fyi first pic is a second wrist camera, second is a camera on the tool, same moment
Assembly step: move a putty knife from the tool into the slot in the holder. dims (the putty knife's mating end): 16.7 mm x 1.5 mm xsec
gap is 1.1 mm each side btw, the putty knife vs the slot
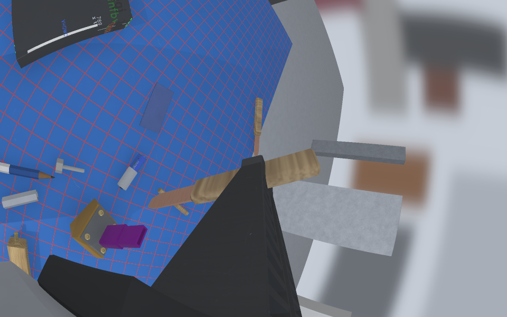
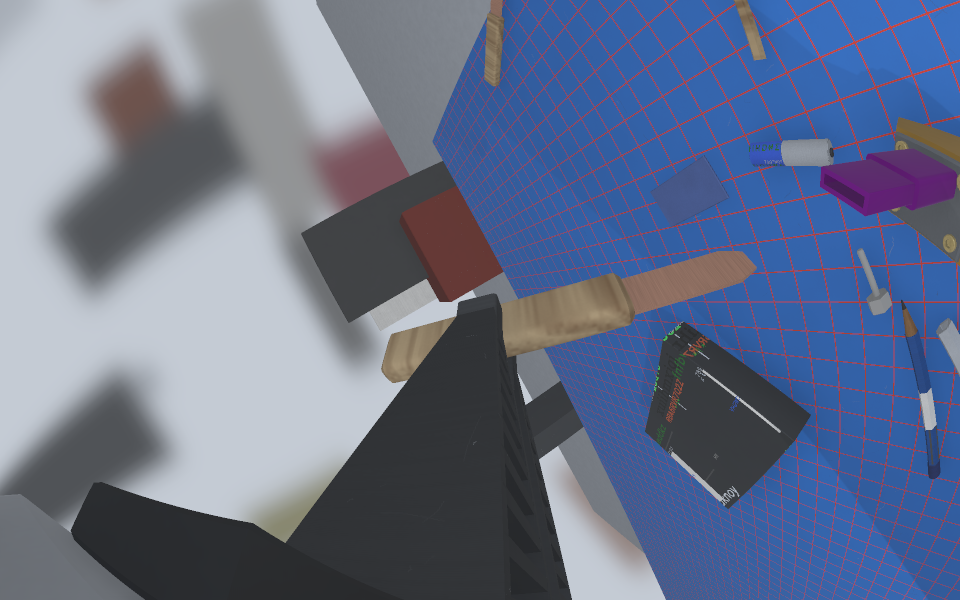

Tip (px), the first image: (150, 202)
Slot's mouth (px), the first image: (141, 236)
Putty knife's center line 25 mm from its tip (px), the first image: (172, 197)
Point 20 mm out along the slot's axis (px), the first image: (156, 235)
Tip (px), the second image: (749, 259)
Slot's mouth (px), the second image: (843, 189)
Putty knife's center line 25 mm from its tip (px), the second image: (686, 279)
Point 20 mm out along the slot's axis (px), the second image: (800, 198)
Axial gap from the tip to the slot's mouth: 28 mm
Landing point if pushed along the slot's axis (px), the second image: (807, 244)
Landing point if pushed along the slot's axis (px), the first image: (129, 206)

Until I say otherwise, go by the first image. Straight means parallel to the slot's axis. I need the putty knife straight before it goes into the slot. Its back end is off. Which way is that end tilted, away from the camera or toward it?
Toward the camera.

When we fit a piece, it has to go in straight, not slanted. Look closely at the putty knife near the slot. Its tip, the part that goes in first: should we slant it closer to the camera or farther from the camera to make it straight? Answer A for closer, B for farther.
A

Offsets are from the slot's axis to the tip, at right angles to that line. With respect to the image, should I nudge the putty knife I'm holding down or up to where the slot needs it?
down

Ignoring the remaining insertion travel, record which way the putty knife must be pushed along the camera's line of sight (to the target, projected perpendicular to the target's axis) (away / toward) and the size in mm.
Away, 10 mm
